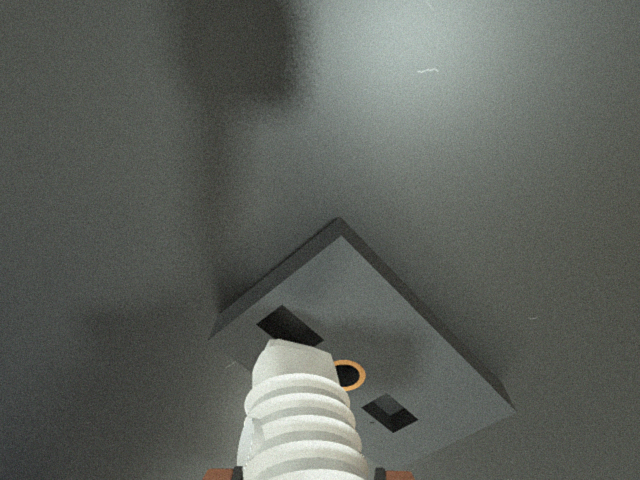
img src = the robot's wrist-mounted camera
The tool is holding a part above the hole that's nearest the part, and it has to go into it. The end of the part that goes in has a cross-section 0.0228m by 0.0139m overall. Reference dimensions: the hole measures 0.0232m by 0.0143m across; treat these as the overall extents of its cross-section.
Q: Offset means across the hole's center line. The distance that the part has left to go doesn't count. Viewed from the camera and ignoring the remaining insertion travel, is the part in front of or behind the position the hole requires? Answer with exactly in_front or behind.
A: in_front
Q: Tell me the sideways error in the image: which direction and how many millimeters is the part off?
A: Right, 1.4 mm
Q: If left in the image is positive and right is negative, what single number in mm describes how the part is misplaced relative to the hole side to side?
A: -1.4 mm
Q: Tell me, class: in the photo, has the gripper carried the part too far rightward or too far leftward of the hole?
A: It has carried it too far rightward.
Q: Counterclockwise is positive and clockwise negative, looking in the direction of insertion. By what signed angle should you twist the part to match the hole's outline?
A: -23.3°
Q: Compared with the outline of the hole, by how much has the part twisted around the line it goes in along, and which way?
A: Anticlockwise, 23.3°.
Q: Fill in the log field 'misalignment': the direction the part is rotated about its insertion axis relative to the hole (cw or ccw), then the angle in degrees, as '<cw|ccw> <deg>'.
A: ccw 23.3
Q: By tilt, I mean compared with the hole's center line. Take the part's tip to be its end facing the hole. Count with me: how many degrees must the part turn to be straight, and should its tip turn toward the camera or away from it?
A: 3.0 degrees, toward the camera.
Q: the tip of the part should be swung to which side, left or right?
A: right
